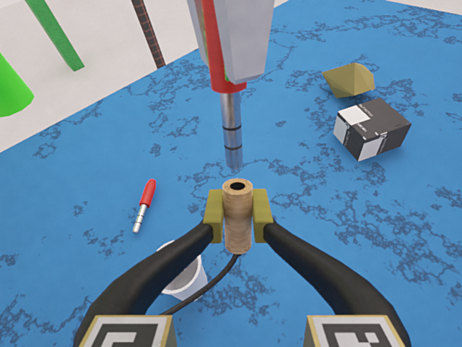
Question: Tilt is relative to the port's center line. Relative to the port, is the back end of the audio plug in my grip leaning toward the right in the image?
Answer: No
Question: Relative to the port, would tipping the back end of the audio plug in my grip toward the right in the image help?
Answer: Yes
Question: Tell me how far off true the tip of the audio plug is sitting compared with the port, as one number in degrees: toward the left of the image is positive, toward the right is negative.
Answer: -2°
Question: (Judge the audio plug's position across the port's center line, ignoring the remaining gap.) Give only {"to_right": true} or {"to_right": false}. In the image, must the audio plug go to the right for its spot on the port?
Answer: {"to_right": true}
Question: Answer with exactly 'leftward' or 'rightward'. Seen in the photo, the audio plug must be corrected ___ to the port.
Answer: rightward
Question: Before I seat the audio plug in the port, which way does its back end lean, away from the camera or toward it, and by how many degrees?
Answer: Toward the camera, by 9 degrees.
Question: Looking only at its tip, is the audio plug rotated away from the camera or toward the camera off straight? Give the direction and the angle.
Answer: Away from the camera, 9°
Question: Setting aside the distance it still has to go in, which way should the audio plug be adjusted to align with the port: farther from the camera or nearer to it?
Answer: Farther
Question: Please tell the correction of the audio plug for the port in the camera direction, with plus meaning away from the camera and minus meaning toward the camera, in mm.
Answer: +6.4 mm
